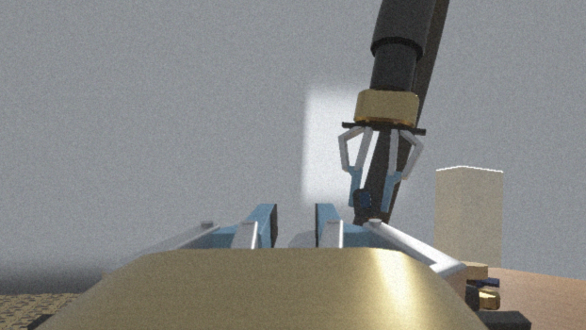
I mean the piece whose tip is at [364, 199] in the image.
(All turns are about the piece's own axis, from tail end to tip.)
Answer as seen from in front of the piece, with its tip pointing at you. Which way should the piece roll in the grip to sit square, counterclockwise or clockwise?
clockwise
